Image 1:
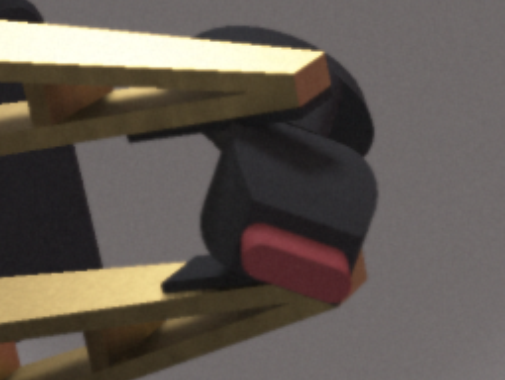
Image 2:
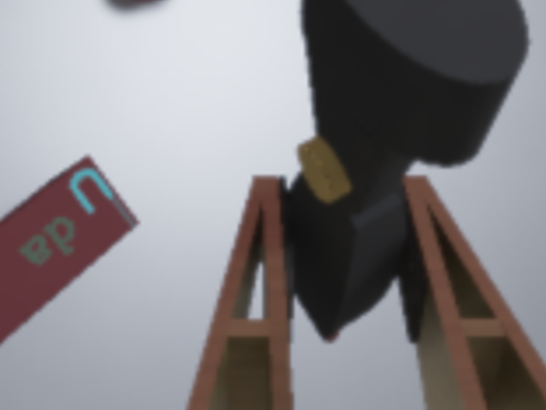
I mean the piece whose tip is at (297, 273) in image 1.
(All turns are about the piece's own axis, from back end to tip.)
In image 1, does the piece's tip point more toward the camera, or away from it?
Toward
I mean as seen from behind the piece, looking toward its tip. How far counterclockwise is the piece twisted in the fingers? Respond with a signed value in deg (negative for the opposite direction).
31
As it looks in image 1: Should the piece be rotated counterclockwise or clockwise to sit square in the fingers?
Counterclockwise
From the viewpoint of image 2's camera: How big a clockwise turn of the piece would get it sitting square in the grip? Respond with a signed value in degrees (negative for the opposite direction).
31
